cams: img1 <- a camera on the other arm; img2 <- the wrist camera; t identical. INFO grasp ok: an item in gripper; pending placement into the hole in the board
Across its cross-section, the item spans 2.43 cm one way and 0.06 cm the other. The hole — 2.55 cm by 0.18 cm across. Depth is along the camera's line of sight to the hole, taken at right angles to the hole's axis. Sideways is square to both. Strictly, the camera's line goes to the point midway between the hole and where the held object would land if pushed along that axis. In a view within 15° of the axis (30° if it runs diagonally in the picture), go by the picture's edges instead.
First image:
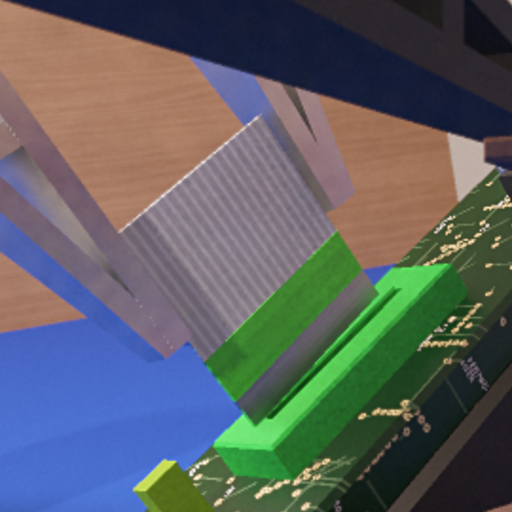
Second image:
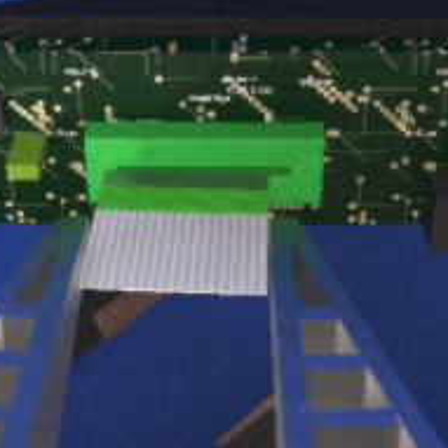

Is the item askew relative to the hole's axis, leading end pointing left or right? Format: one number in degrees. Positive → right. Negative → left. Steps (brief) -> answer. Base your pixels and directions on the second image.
Leading end at (186, 173)
20 mm back along its center line: (175, 258)
If it were straight, that would be at (182, 259)
The difference has a component of 6.1 px left
At about 7.52 px/mm, that's 6.1 / 7.52 = 0.8 mm
Its tail end leans asin(0.8 / 20) = 2° that way, so its leading end points right
Final answer: 2
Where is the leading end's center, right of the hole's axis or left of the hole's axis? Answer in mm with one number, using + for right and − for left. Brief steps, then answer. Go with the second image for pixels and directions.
Leading end at (186, 173), hole at (204, 173)
Gap along the axis ≈ 0.6 mm
Pushed straight in, it lands at (187, 171)
Its miss has a component of 17.5 px left
Scale that way ≈ 6.74 px/mm
Offset = 17.5 / 6.74 = 2.6 mm
Final answer: -2.6
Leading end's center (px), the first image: (319, 357)
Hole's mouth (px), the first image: (337, 348)
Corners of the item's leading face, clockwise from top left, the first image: (374, 296), (377, 296), (258, 424), (255, 424)
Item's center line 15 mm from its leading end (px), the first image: (248, 258)
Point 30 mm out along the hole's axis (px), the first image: (200, 135)
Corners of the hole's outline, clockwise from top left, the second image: (118, 168), (290, 168), (290, 178), (119, 178)
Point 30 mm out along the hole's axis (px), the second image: (200, 307)
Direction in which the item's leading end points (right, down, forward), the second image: [0.04, -0.47, 0.88]
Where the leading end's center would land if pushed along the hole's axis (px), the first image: (322, 361)
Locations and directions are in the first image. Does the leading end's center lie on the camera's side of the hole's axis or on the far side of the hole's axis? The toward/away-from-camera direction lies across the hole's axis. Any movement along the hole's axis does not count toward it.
Camera's side
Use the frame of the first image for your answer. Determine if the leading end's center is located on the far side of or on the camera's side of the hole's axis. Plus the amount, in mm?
1.0 mm to the camera's side
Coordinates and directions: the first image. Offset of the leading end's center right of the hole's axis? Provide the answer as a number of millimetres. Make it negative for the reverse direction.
-2.4
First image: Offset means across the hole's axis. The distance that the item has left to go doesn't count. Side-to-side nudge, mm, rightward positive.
2.4 mm
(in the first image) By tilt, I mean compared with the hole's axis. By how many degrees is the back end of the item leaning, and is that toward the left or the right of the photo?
2°, toward the left.
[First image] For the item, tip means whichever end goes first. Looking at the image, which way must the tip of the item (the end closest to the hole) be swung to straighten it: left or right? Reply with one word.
left
